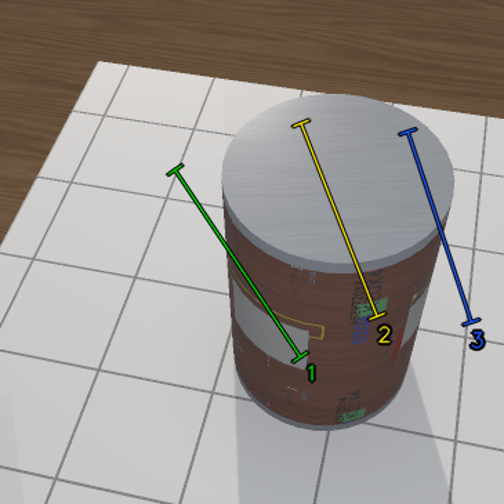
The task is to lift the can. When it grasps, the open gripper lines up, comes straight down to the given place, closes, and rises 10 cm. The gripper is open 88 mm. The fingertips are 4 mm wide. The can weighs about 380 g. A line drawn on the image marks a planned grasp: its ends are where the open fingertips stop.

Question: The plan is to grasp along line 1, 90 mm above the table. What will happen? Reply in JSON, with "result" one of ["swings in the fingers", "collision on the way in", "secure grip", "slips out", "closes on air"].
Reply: {"result": "slips out"}
